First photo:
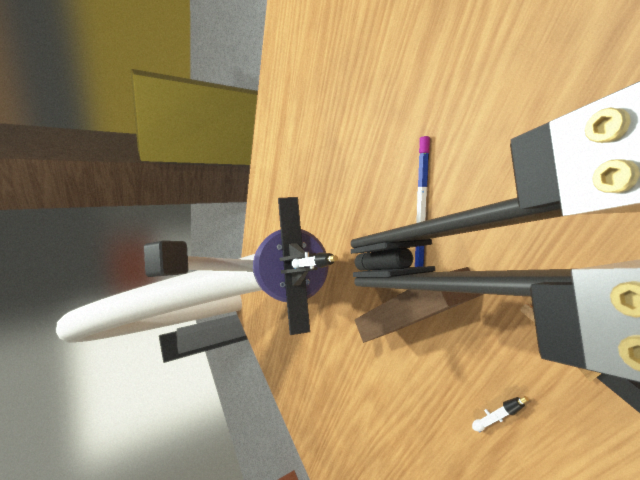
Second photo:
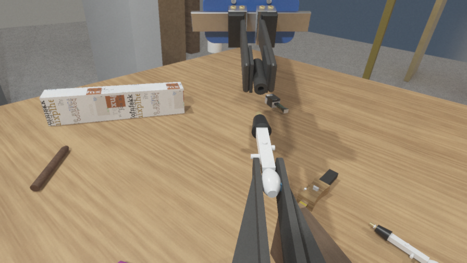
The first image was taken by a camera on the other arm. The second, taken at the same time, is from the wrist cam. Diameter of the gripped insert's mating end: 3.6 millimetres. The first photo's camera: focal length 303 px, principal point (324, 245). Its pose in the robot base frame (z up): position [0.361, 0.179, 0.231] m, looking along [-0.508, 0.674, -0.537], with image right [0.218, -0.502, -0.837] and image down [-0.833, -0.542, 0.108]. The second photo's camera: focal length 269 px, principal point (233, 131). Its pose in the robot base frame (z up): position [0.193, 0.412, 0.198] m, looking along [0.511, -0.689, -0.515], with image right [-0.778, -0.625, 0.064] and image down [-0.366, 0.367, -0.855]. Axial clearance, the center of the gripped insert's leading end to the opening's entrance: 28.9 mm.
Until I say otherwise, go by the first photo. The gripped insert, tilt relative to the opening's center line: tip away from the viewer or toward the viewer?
Away
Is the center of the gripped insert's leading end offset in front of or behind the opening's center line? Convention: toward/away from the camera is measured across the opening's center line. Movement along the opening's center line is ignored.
In front
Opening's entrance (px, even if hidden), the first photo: (362, 262)
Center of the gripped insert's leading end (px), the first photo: (335, 258)
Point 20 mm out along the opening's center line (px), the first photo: (345, 263)
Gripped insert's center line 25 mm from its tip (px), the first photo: (316, 260)
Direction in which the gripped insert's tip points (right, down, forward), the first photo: [0.49, -0.11, -0.87]
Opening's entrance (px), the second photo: (260, 89)
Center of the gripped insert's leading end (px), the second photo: (258, 114)
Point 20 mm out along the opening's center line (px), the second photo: (263, 107)
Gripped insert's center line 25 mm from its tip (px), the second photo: (262, 139)
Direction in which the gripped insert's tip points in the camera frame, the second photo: [-0.01, -0.55, 0.83]
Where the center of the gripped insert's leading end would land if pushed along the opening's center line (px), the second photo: (255, 86)
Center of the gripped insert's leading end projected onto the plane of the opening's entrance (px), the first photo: (358, 254)
